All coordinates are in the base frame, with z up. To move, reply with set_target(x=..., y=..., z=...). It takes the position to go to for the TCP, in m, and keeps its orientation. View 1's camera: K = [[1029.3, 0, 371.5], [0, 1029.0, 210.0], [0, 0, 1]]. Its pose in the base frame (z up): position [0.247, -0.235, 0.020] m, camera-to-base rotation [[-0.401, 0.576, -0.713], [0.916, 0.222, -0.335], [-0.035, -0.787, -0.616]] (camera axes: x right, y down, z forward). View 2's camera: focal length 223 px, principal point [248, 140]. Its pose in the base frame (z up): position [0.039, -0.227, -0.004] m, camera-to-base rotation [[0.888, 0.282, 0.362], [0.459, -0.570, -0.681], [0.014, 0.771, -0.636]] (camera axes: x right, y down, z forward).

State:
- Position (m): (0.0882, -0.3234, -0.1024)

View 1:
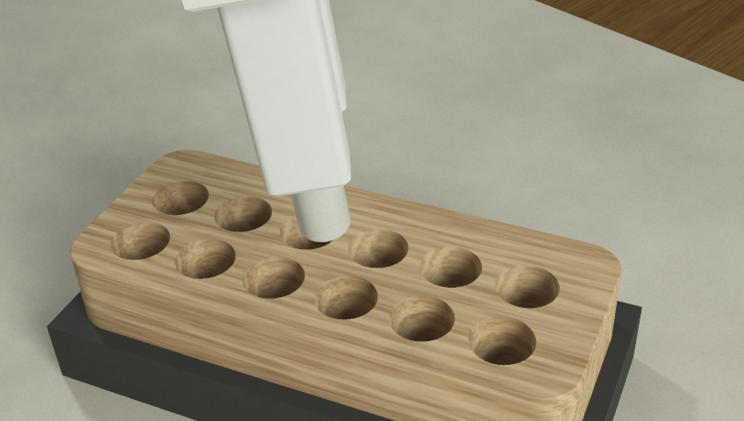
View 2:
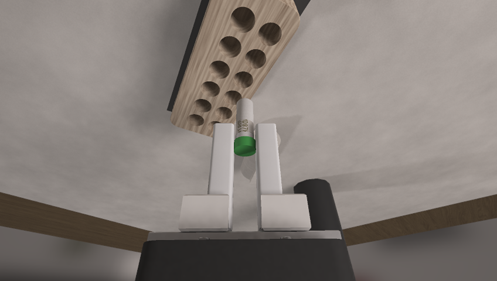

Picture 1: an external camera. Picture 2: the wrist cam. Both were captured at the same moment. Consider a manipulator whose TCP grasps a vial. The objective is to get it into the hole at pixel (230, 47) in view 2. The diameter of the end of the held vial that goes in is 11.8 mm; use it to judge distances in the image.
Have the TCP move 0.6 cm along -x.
set_target(x=0.0822, y=-0.3234, z=-0.1024)

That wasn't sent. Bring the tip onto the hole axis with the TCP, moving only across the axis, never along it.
set_target(x=0.0661, y=-0.3013, z=-0.1024)
